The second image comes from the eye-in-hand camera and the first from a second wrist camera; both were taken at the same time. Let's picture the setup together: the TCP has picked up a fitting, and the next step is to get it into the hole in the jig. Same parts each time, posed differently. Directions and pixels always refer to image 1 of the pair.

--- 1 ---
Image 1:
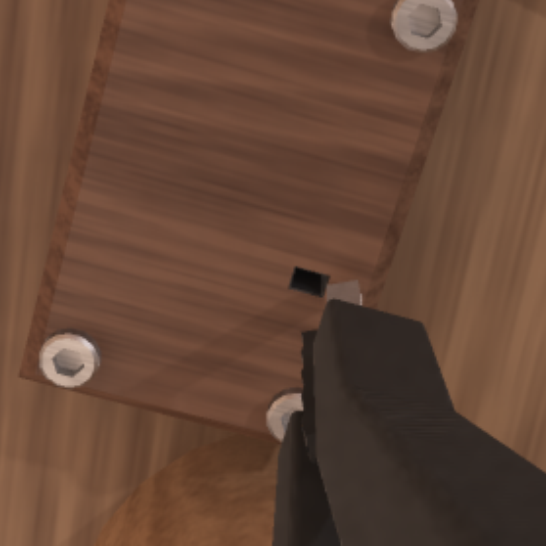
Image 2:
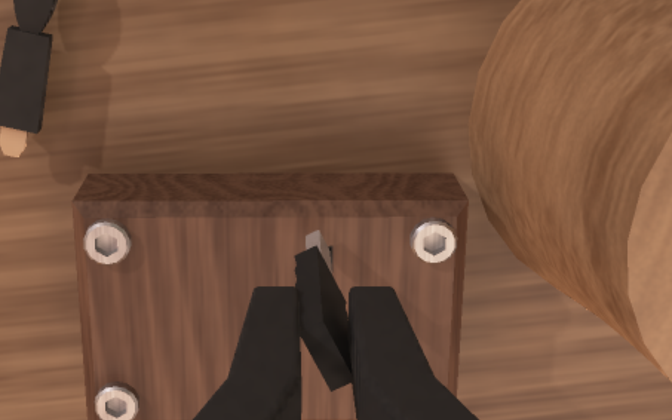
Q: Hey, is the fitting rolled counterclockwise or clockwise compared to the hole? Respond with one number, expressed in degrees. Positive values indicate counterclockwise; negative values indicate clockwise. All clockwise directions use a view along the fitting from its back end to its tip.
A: 27
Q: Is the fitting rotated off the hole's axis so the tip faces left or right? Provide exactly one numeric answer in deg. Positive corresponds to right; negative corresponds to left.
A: 0
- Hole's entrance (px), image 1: [309, 282]
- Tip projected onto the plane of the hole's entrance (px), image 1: [343, 282]

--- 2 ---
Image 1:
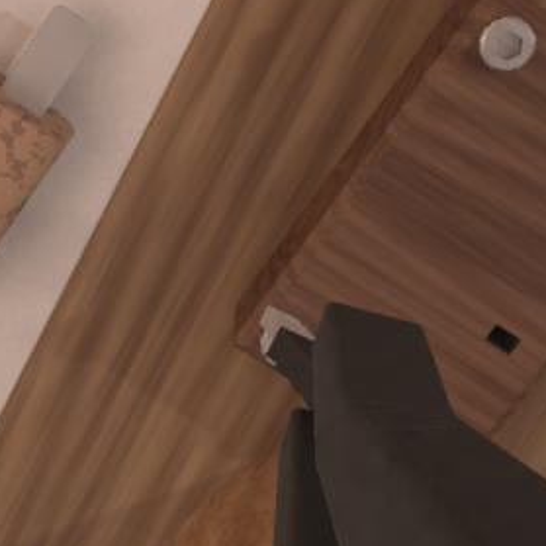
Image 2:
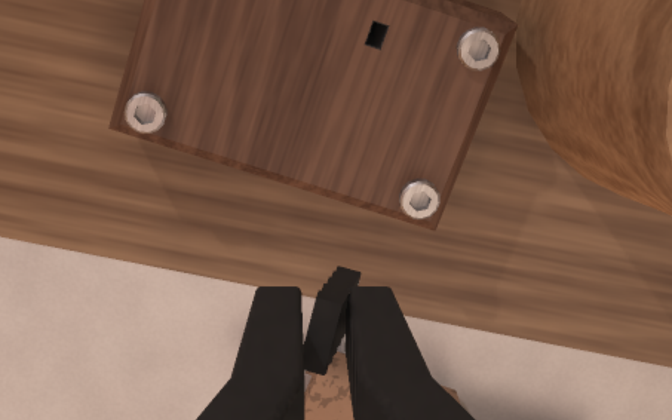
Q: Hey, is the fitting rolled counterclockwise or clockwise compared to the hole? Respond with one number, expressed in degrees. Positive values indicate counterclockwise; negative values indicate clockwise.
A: 5
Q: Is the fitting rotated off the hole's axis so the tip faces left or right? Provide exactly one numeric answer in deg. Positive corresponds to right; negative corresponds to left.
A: -17
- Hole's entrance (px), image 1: [502, 339]
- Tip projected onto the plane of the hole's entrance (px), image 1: [280, 240]

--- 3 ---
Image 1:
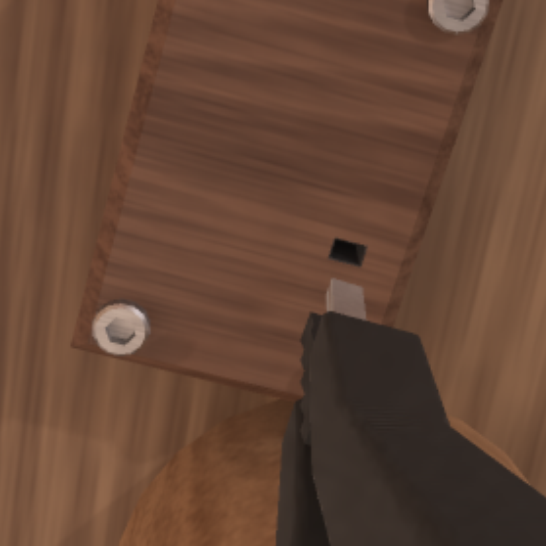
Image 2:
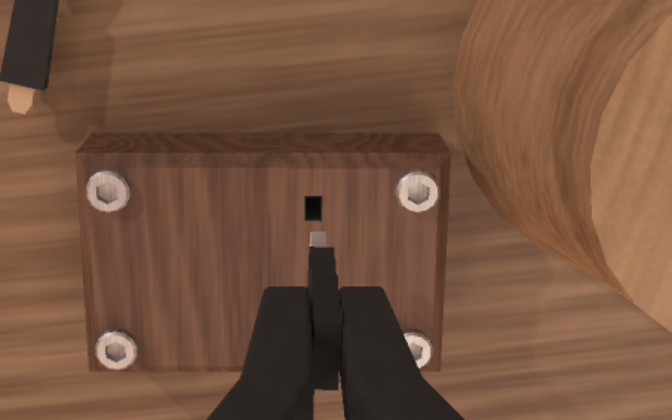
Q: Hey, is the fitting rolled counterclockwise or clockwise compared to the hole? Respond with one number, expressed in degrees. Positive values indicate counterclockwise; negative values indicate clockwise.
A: -2
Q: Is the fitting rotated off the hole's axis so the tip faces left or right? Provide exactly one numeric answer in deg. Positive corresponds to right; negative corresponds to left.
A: 2
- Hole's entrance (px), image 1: [347, 252]
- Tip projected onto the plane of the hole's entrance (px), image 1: [337, 252]
